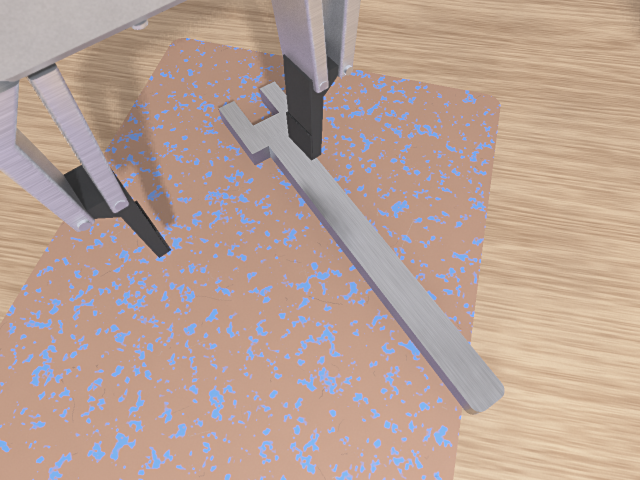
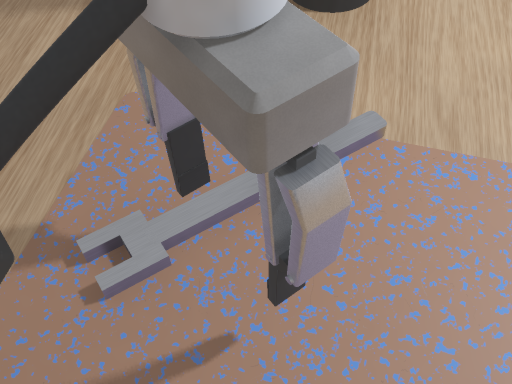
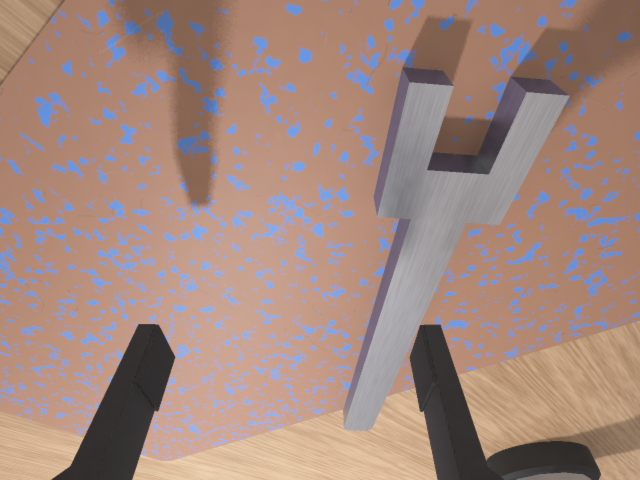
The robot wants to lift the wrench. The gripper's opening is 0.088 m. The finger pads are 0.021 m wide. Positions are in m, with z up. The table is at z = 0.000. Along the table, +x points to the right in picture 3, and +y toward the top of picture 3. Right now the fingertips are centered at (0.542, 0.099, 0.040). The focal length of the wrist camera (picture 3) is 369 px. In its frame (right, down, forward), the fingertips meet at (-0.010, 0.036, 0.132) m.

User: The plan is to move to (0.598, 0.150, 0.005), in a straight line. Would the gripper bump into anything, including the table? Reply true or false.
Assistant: false

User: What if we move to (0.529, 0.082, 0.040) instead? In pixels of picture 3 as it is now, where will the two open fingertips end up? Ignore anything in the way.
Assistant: (145, 364) and (372, 365)

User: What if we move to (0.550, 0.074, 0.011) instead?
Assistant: (219, 315) and (410, 315)

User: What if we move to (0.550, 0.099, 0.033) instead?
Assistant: (195, 323) and (431, 323)

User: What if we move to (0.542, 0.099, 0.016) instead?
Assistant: (186, 288) and (403, 289)
